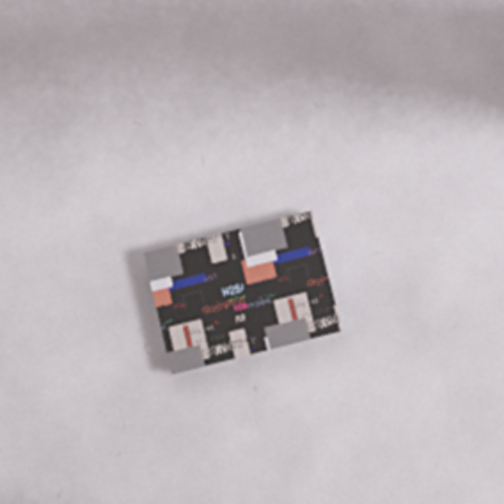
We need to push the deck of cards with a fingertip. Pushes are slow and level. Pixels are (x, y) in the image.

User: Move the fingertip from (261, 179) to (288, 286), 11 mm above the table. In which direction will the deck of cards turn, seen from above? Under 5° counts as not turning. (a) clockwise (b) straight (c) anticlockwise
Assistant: a
